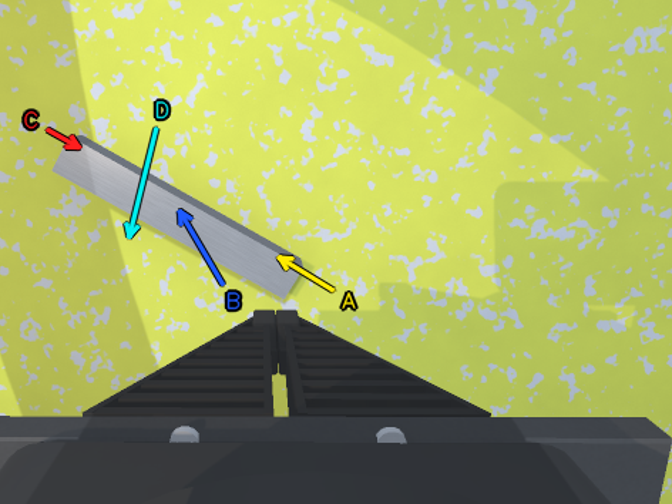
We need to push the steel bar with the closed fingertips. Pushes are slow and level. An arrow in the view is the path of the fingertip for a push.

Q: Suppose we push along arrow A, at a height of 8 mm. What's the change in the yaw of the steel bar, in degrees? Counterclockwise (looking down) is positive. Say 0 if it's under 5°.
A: 0
